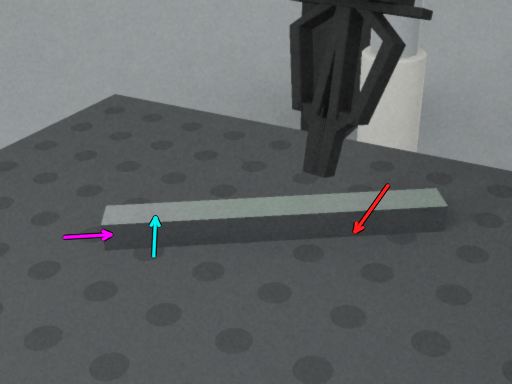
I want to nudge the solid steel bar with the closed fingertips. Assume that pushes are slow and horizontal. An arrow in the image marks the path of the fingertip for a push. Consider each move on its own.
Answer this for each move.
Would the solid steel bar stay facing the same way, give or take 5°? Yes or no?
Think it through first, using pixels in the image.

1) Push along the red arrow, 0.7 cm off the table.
Center of mass: (274, 218)
Path: (388, 185) to (355, 231)
Looking along the push, its line passes 6.5 cm left of the center of mass.
Pushing on the left turns it clockwise.
Answer: No

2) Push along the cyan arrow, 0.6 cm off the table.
Center of mass: (274, 218)
Path: (153, 256) to (155, 217)
Looking along the push, its line passes 10.0 cm left of the center of mass.
Pushing on the left turns it clockwise.
Answer: No
